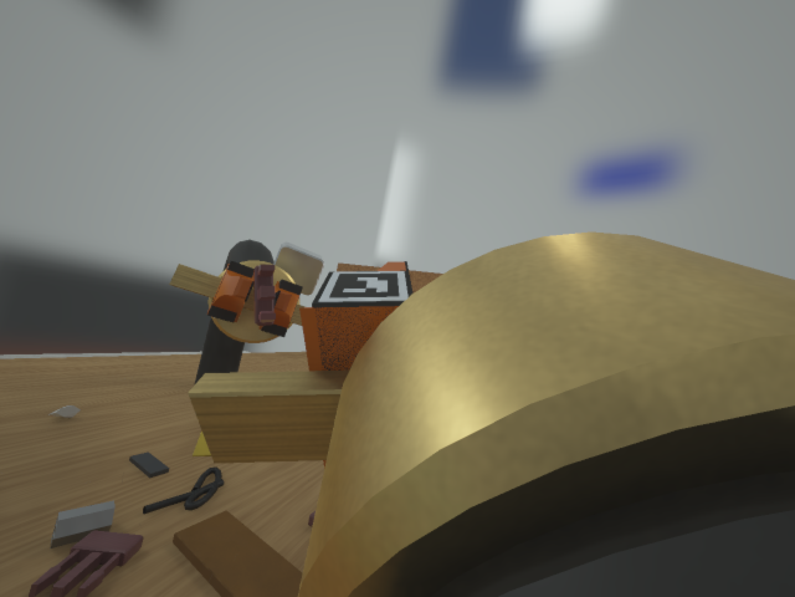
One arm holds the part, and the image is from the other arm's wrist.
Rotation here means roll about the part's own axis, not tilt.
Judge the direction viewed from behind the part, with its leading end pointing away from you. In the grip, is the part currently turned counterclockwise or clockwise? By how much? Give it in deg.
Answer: 21° clockwise
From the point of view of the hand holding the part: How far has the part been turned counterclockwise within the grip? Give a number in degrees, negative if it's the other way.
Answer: -21
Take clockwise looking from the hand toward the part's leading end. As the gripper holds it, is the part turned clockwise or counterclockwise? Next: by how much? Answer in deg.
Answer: 21° clockwise
